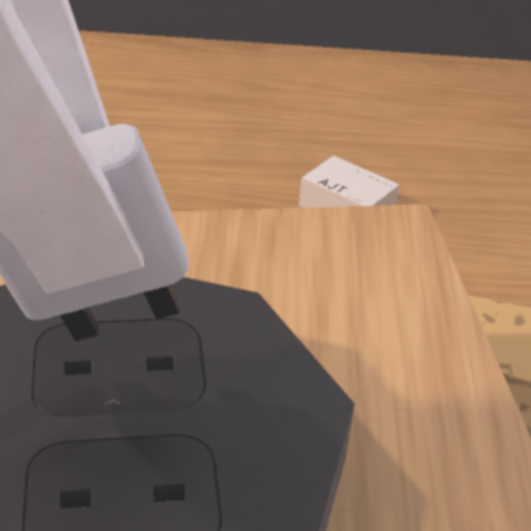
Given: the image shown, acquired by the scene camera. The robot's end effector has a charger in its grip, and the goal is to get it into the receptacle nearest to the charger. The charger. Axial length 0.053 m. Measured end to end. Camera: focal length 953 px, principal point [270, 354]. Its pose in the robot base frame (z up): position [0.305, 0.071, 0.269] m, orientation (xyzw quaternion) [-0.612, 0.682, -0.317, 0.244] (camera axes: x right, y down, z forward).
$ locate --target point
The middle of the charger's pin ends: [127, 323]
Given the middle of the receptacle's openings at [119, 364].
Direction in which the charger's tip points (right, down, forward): [0.23, 0.63, 0.74]
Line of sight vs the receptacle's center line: 47°
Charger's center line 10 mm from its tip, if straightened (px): [125, 293]
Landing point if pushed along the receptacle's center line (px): [130, 364]
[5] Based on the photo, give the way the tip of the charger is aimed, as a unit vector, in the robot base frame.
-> [0.07, -0.29, -0.95]
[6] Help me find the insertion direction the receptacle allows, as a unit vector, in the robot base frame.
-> [0.00, 0.00, -1.00]
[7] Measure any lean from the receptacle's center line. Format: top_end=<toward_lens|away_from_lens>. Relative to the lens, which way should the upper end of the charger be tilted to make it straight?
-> top_end=away_from_lens
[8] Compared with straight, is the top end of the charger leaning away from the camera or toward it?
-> Toward
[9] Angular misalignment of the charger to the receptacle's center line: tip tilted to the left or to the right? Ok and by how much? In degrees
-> 17° right
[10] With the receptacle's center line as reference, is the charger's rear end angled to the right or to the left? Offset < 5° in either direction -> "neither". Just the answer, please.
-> Left
